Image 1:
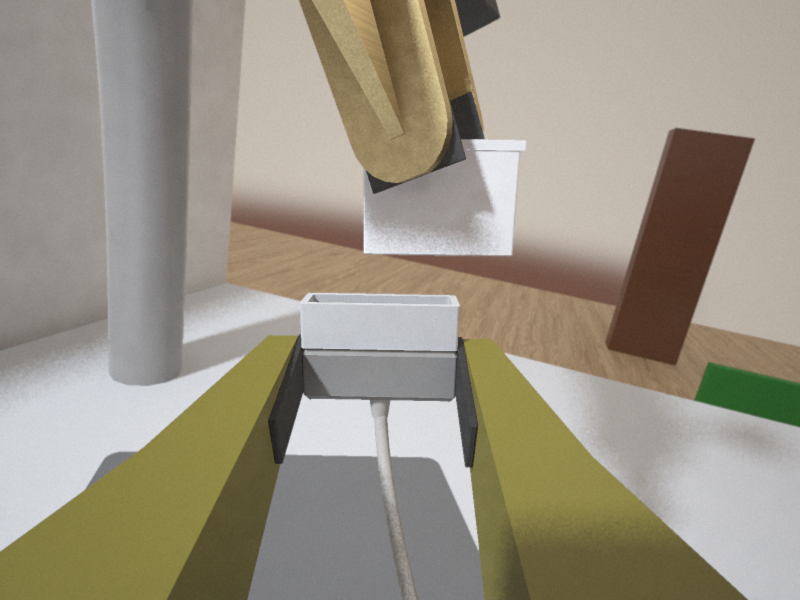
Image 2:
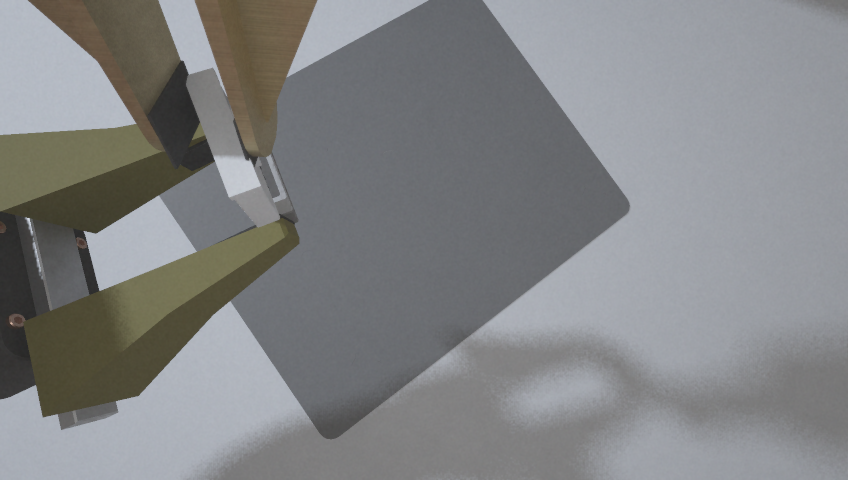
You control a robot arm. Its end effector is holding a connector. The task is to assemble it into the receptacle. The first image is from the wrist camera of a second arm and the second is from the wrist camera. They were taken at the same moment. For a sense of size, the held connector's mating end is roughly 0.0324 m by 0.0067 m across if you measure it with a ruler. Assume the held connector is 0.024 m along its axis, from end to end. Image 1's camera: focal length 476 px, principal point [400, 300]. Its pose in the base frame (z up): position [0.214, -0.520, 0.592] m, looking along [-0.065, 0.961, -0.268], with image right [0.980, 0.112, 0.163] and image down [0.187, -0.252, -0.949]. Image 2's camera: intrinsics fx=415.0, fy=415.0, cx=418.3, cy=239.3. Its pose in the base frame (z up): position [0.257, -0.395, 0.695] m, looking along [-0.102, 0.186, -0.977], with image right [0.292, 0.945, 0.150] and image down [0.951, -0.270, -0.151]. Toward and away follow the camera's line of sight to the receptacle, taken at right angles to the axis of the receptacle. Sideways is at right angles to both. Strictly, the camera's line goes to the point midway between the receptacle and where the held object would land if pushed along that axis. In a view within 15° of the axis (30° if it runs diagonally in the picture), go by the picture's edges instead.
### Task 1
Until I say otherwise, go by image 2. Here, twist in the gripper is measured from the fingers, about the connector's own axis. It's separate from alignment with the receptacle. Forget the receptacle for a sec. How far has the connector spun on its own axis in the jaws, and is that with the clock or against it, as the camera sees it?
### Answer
26.4 degrees against the clock
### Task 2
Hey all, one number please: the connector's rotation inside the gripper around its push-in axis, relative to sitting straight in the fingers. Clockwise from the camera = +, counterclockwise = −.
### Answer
-26.4°
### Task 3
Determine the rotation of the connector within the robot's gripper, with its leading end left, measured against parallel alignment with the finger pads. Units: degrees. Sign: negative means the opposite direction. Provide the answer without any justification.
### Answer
1.1
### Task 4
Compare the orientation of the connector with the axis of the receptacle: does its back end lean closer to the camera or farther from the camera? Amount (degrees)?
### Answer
0.0°
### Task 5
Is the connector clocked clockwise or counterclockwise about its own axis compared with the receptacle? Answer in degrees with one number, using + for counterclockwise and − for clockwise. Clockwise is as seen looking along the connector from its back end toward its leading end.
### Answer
1.3
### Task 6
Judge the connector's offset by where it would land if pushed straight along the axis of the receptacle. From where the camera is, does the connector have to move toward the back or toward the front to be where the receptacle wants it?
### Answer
back
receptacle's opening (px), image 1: [380, 299]
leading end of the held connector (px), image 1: [437, 253]
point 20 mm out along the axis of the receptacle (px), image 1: [381, 212]
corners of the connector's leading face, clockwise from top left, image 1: [365, 249], [505, 251], [512, 256], [363, 254]
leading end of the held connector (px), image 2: [249, 174]
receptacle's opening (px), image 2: [252, 155]
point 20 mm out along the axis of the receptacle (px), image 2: [232, 119]
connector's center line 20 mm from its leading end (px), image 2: [226, 138]
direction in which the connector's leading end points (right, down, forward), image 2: [-0.10, 0.29, 0.95]
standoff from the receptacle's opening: 11.4 mm
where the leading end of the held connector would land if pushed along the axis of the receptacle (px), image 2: [260, 190]
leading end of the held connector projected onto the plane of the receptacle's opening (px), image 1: [435, 302]
